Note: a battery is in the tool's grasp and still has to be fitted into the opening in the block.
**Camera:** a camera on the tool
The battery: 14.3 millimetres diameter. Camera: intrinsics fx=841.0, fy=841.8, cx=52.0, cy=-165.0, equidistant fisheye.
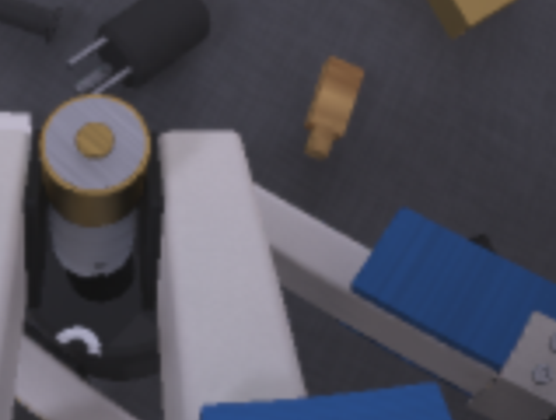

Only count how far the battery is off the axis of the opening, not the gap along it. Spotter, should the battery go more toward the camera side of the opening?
No
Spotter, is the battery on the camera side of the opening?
Yes
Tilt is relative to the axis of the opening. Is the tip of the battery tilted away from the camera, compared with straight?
Yes
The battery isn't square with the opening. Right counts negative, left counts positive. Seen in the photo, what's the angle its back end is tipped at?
-3.0°
